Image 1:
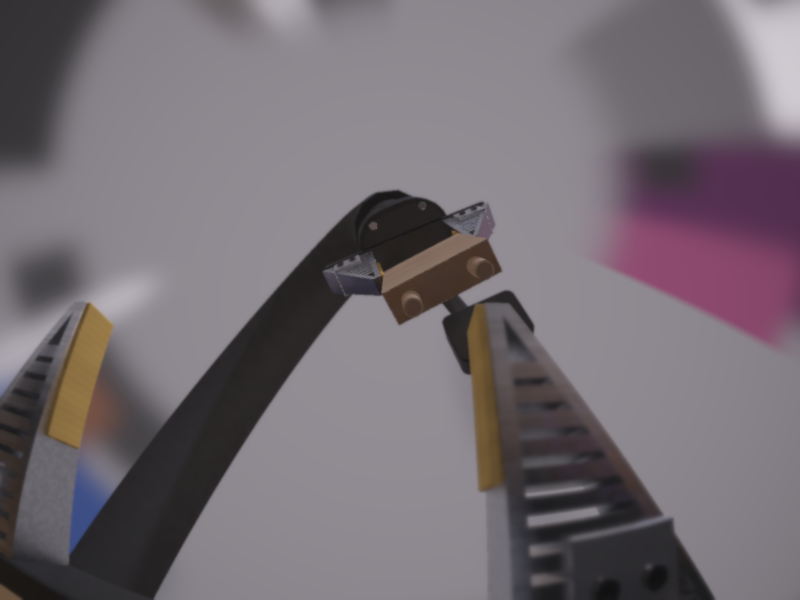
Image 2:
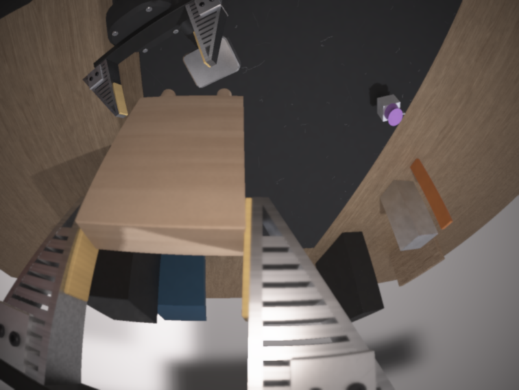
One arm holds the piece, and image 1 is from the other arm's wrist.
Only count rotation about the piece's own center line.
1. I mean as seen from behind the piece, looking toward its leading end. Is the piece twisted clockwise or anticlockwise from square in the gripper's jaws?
Clockwise
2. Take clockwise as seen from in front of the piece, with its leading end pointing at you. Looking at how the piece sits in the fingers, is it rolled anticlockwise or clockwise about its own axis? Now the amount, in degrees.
Anticlockwise, 5 degrees
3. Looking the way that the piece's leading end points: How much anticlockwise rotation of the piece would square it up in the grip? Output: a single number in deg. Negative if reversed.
5
